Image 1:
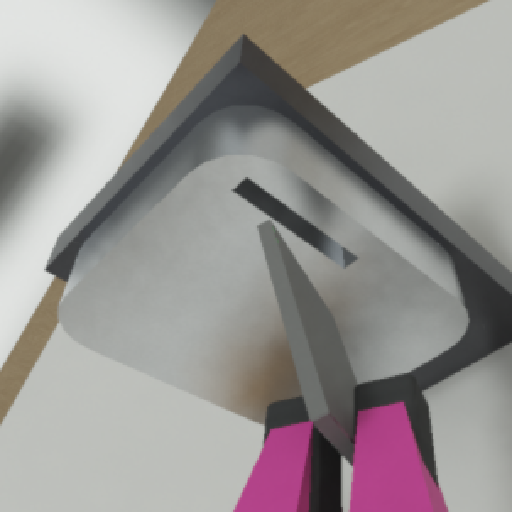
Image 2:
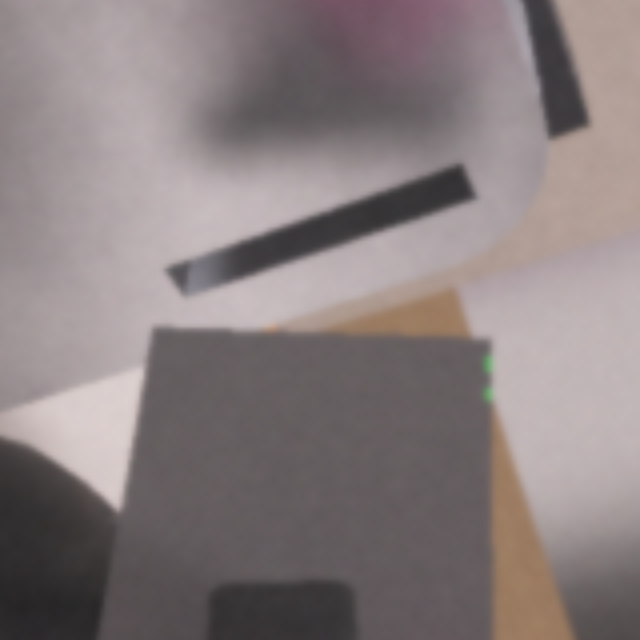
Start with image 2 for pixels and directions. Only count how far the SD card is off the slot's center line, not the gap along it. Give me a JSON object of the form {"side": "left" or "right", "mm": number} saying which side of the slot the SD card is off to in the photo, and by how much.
{"side": "right", "mm": 0.6}
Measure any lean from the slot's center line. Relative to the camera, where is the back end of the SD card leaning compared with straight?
Away from the camera
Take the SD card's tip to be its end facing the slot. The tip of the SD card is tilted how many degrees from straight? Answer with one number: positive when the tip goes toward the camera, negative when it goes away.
+12°
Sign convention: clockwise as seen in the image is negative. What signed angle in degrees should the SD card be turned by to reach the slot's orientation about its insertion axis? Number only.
23
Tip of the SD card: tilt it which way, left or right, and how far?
2° to the left
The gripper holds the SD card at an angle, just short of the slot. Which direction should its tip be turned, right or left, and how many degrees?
Left, 2 degrees
